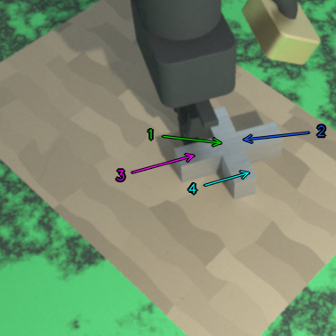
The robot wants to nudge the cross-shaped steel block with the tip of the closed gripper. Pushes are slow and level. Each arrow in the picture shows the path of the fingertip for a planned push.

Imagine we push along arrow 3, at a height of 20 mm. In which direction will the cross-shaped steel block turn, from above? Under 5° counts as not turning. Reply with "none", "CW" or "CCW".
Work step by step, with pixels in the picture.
The push goes from [132, 172] to [193, 155].
In the picture, it goes mostly right.
The center of mass is at [229, 152]. Projected to the push's height, it's at [229, 146].
The push's line passes through the center of mass.
Pushing right, through the center of mass, slides it with almost no turn.
Answer: none
